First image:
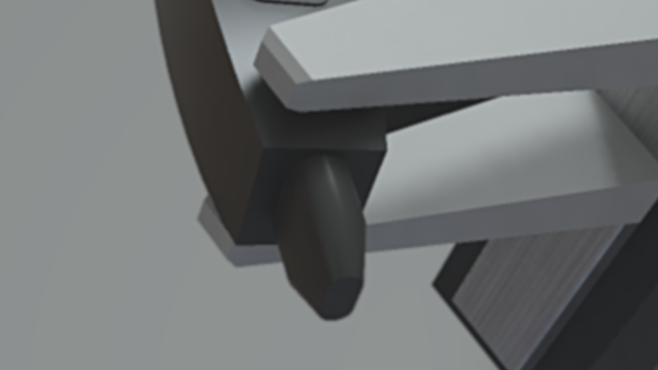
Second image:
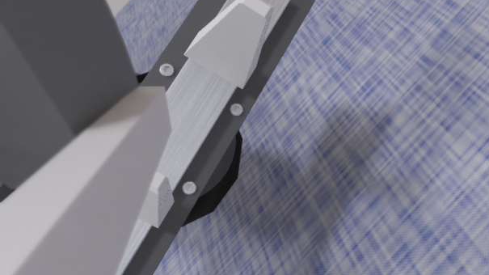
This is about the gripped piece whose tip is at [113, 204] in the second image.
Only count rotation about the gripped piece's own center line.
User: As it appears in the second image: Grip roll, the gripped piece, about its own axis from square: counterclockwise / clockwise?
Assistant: Clockwise
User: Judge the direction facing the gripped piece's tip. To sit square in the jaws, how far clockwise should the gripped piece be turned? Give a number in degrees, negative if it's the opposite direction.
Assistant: 6
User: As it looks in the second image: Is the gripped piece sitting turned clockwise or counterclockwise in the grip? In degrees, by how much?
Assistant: 6° clockwise
